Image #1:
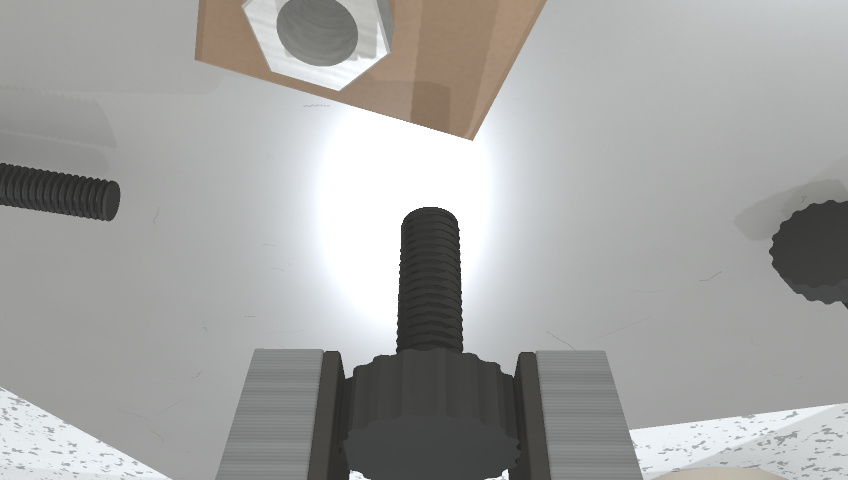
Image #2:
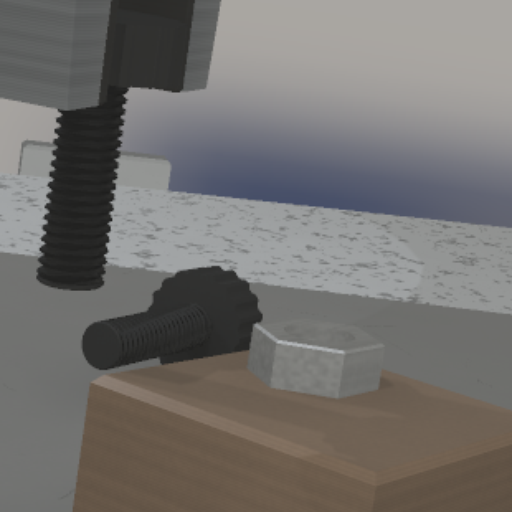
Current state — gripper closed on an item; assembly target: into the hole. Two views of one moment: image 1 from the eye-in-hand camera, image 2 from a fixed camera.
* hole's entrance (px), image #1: (317, 31)
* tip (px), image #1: (430, 224)
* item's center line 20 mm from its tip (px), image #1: (429, 324)
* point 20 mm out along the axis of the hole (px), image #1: (291, 129)
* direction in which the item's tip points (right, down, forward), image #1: [0.01, -0.76, 0.65]
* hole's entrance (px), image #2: (319, 333)
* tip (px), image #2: (69, 282)
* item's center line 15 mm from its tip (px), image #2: (82, 182)
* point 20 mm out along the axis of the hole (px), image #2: (339, 204)
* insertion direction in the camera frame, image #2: [-0.16, 0.98, 0.10]
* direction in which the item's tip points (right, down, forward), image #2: [-0.16, 0.98, 0.13]
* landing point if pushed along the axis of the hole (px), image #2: (66, 305)
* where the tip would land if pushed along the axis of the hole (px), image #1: (430, 209)
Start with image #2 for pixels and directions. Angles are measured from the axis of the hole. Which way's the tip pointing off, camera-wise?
Away from the camera.
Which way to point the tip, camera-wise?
Toward the camera.
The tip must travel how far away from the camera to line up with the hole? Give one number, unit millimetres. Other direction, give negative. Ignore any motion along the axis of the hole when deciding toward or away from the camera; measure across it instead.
1.7
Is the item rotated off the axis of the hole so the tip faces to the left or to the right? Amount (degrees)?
0 degrees
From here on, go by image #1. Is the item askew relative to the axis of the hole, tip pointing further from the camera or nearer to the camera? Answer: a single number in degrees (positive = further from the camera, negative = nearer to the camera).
1
